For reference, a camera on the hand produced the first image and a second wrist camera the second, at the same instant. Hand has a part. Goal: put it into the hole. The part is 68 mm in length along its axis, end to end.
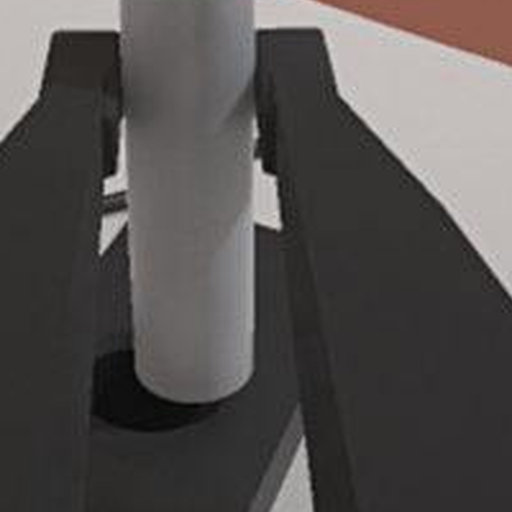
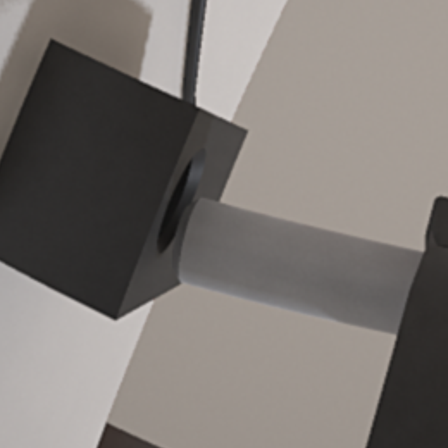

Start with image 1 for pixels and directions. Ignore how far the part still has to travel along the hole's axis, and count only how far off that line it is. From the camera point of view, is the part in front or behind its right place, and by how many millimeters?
Behind, 1 mm
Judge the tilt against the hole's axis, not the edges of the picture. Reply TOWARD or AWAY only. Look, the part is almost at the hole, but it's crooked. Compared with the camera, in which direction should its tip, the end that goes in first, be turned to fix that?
AWAY
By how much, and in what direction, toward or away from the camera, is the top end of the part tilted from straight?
2.2° away from the camera
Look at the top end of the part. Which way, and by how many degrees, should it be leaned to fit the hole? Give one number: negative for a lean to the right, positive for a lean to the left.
-8.7°
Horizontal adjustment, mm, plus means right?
-7 mm
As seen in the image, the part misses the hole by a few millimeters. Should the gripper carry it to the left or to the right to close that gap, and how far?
To the left, 7 mm
